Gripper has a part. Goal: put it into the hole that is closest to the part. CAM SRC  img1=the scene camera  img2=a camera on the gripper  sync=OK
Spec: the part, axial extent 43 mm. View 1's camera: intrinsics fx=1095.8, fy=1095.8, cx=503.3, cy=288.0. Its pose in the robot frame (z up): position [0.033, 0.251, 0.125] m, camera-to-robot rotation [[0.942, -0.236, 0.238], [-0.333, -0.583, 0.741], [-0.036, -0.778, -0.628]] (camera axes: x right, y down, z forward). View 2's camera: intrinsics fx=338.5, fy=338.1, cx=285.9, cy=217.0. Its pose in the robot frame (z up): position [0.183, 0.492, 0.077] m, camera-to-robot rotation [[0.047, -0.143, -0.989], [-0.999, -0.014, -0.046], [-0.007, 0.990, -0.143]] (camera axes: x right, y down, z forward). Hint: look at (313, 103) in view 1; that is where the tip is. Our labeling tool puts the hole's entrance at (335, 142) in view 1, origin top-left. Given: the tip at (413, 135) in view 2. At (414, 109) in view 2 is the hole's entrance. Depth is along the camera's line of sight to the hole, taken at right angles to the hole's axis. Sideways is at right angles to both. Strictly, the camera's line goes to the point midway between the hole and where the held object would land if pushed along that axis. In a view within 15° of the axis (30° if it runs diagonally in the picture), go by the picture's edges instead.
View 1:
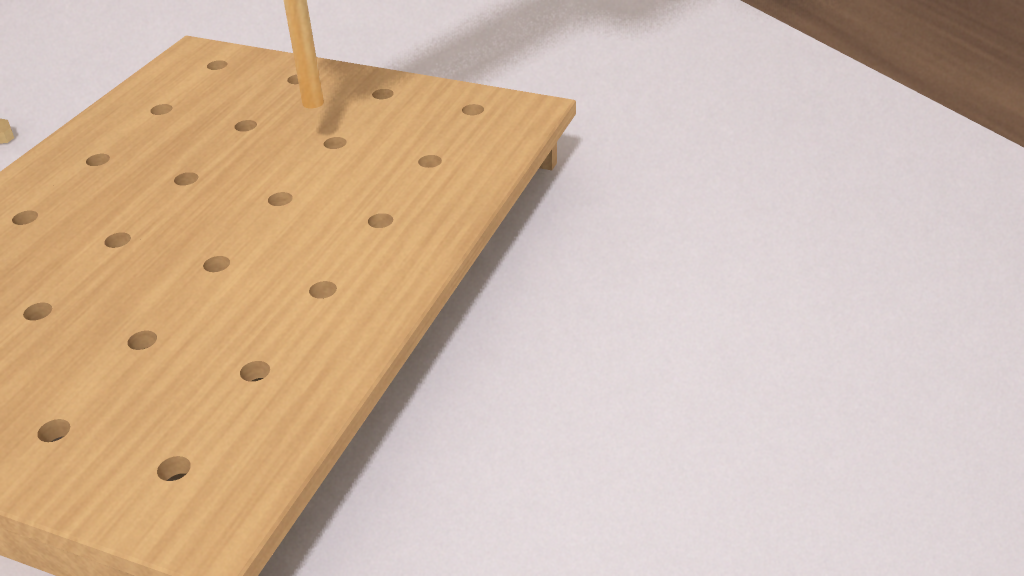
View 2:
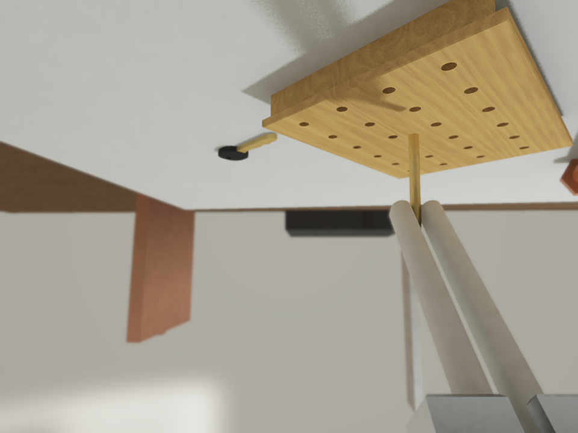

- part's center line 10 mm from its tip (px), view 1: (304, 54)
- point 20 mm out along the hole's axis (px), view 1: (320, 48)
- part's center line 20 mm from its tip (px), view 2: (414, 184)
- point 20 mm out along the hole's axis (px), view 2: (417, 158)
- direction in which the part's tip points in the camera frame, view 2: [0.03, -0.99, 0.14]
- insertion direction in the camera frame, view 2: [0.01, -0.99, 0.14]
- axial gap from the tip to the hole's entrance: 9 mm
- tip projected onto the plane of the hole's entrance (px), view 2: (412, 112)
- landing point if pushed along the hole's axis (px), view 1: (320, 146)
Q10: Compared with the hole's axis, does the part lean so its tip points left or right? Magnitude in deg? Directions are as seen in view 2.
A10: 1 degree right
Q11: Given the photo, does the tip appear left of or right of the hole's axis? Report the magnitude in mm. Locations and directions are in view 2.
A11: 1 mm left
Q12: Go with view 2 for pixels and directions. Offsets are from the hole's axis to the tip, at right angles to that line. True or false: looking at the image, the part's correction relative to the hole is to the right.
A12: True
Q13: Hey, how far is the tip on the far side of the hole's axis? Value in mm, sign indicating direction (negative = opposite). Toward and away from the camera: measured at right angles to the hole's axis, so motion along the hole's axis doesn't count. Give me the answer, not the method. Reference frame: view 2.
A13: 3
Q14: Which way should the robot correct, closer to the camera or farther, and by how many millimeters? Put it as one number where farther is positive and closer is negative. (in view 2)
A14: -3 mm
